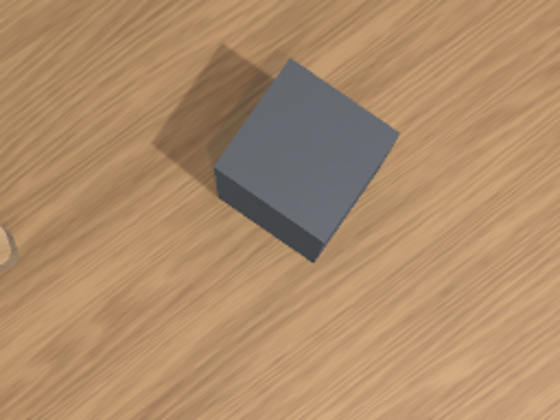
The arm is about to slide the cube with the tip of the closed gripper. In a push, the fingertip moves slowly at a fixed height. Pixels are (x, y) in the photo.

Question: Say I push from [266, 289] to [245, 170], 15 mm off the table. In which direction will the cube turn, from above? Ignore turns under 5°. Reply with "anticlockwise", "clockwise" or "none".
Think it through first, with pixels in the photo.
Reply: In the photo, it goes mostly up.
The center of mass is at [302, 168]. Projected to the push's height, it's at [301, 174].
The push's line passes left of the center of mass.
Pushing up, left of the center of mass, turns it clockwise.
Answer: clockwise
